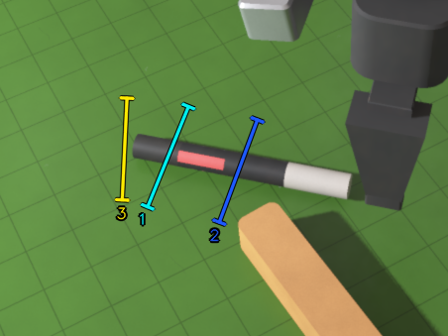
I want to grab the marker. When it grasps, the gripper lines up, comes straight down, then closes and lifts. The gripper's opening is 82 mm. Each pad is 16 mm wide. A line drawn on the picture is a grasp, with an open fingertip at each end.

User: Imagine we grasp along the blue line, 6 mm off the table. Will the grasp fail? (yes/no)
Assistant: no
